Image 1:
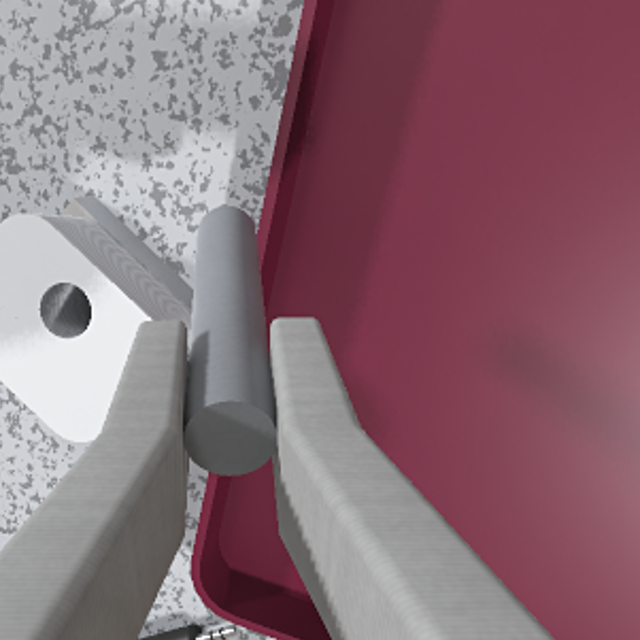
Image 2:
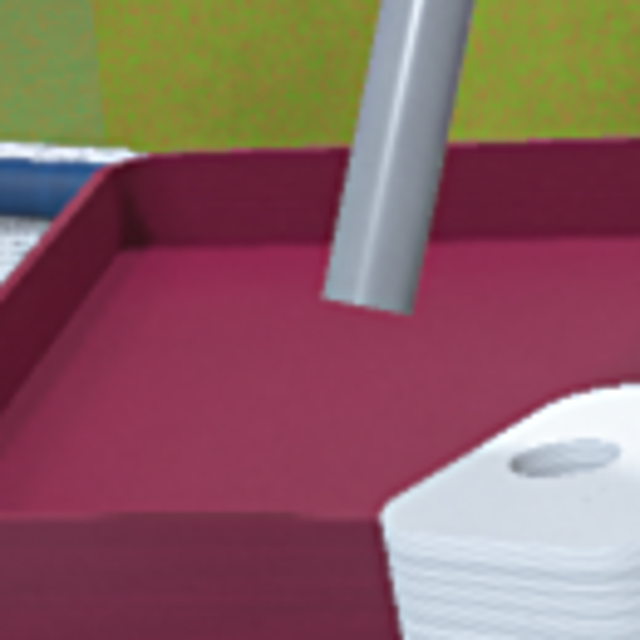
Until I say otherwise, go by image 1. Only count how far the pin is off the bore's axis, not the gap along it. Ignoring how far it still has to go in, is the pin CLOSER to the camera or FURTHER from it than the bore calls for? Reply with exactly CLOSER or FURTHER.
CLOSER
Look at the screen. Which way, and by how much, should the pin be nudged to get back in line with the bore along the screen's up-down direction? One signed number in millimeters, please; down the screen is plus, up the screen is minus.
+9.6 mm
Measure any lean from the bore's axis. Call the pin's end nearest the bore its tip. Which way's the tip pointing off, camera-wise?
Away from the camera.
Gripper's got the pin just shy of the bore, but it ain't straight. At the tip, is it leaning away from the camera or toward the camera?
Away
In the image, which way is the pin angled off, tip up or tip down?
Tip up
